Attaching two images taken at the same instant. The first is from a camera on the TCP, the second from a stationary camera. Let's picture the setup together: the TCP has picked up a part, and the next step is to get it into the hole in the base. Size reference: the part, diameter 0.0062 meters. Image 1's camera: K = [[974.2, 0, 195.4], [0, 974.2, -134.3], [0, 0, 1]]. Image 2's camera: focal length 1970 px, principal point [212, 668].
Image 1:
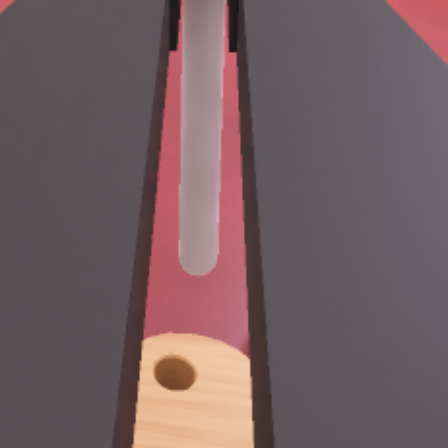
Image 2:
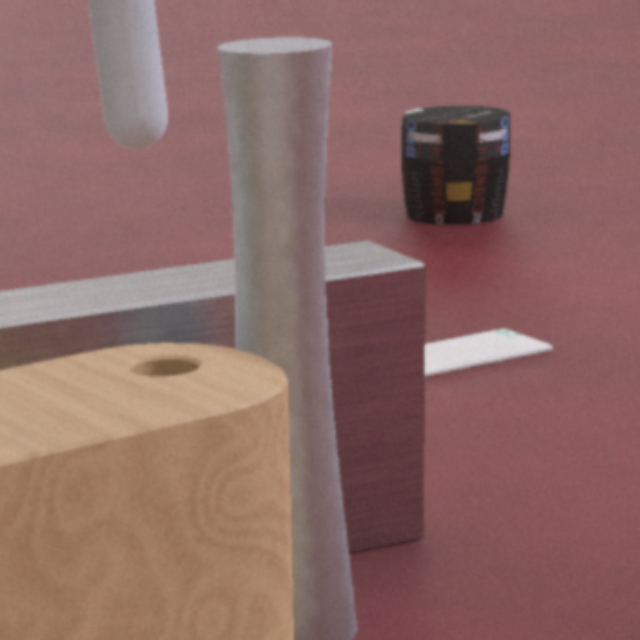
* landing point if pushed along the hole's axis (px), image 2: [151, 368]
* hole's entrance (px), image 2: [164, 365]
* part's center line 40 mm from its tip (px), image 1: [203, 45]
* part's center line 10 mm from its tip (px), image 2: [126, 41]
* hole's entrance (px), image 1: [174, 372]
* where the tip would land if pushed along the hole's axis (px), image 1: [175, 380]
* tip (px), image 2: [140, 148]
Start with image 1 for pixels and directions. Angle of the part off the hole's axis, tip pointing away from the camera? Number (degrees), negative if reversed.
1
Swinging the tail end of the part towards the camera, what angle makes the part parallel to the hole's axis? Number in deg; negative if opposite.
-1
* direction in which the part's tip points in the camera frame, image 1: [-0.02, 0.96, 0.29]
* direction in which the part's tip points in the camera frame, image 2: [0.12, 0.95, 0.30]
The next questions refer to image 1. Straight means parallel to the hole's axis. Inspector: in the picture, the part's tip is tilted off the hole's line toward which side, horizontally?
Right
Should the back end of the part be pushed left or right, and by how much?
Right, 9°
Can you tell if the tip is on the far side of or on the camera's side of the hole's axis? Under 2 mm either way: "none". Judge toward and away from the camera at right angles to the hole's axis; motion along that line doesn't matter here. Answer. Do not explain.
none
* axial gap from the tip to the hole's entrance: 22.0 mm
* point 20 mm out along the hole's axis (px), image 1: [195, 274]
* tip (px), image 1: [197, 270]
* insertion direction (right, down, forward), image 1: [-0.17, 0.94, 0.28]
